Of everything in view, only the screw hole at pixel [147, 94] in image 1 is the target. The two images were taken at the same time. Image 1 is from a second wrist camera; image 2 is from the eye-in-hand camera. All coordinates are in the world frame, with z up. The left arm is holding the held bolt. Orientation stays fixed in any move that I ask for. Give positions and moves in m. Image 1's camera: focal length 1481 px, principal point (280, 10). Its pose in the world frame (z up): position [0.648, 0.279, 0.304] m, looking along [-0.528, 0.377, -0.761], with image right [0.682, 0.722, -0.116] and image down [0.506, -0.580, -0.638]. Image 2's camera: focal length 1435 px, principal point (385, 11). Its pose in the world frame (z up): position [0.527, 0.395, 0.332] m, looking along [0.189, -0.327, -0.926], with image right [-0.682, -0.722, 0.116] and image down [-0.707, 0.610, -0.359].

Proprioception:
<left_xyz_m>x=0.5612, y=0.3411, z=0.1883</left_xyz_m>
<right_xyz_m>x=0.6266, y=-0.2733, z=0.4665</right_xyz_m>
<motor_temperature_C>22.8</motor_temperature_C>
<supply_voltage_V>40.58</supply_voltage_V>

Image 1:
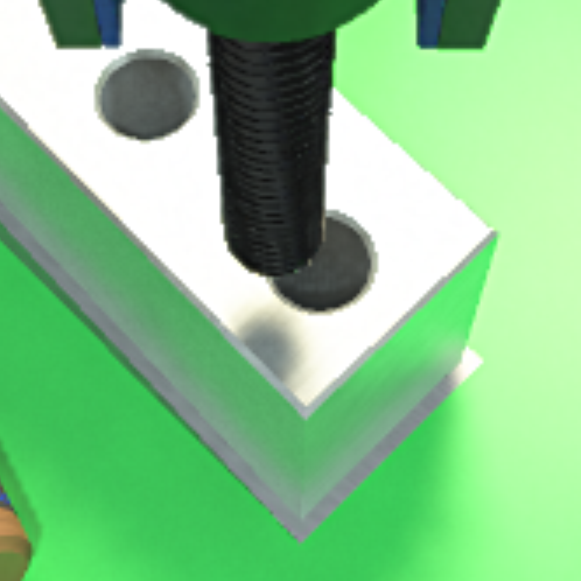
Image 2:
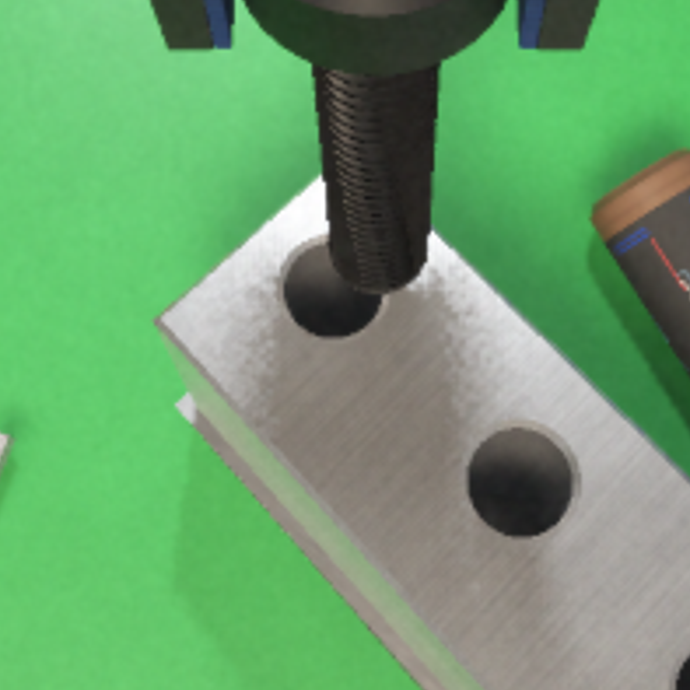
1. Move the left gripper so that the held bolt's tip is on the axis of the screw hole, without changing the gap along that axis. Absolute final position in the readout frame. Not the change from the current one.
x=0.5228, y=0.3477, z=0.1948
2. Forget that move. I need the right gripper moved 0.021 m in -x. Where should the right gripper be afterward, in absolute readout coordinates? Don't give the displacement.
x=0.6056, y=-0.2733, z=0.4665
